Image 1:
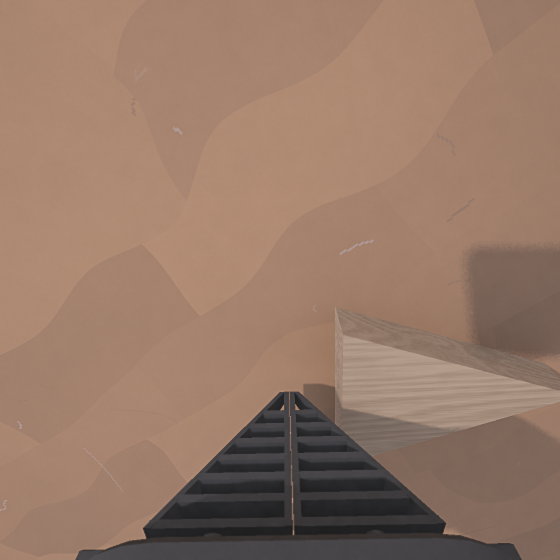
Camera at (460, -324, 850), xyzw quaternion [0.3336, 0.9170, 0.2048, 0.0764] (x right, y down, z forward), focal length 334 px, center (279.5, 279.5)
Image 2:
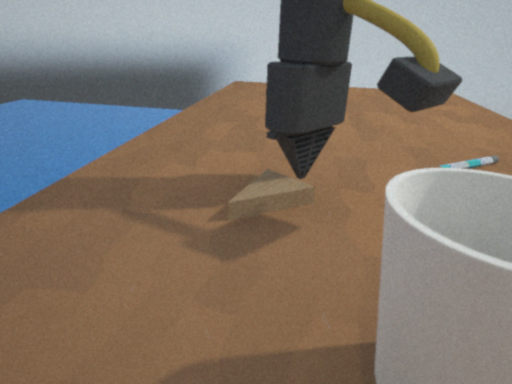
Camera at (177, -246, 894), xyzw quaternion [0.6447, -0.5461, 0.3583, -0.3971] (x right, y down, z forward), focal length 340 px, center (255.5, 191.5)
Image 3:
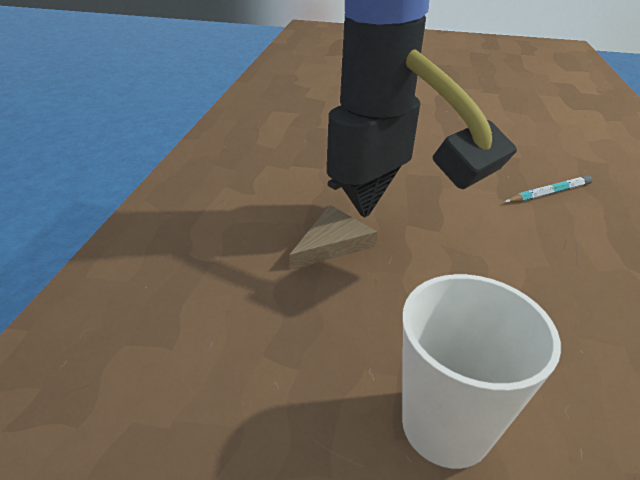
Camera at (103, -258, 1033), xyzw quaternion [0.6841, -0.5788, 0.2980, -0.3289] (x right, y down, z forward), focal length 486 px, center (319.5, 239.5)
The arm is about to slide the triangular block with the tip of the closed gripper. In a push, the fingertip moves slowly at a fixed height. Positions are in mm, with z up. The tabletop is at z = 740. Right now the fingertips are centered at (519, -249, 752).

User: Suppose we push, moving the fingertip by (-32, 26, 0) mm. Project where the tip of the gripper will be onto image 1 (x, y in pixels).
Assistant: (396, 395)

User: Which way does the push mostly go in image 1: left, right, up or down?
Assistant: right

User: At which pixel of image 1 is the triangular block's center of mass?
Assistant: (411, 385)

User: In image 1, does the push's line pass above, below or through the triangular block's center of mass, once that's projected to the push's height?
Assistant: Through it

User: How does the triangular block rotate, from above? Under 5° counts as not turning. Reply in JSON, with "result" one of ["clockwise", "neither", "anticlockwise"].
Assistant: {"result": "neither"}

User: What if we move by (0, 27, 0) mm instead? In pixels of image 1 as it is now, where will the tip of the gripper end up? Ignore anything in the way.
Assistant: (330, 434)

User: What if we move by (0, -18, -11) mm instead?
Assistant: (260, 351)
